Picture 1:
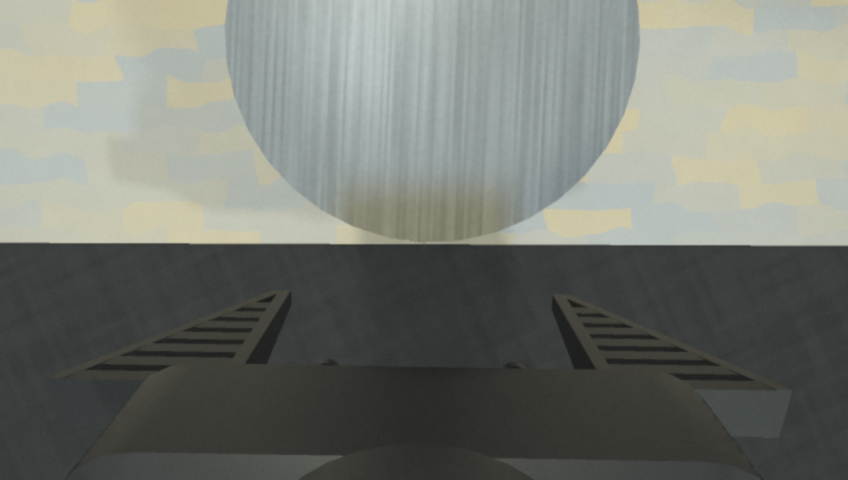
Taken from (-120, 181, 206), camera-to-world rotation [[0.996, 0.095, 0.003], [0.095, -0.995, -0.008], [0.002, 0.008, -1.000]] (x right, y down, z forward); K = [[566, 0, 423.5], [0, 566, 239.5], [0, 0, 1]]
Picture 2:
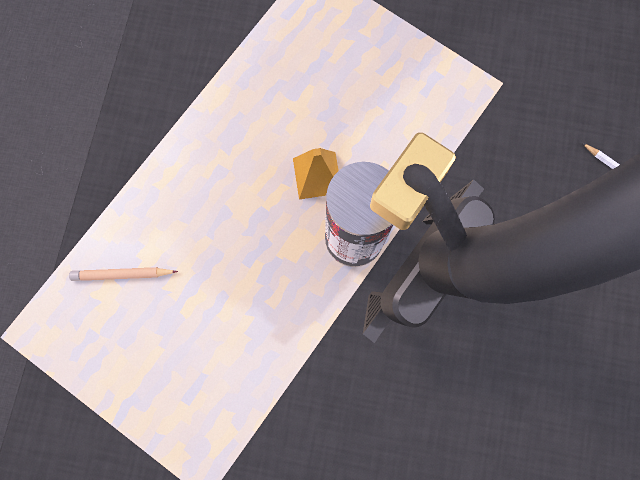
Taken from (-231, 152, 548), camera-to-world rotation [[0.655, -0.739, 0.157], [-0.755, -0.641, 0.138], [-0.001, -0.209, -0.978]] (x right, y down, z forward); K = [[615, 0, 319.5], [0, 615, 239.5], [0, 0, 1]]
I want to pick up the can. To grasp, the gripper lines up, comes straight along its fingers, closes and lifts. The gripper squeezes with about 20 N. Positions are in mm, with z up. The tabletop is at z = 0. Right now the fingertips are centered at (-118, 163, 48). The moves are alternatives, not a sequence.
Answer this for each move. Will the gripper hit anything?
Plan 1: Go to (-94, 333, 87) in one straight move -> Yes.
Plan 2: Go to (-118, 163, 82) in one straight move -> No.
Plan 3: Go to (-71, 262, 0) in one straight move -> Yes.
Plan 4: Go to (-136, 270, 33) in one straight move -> Yes.
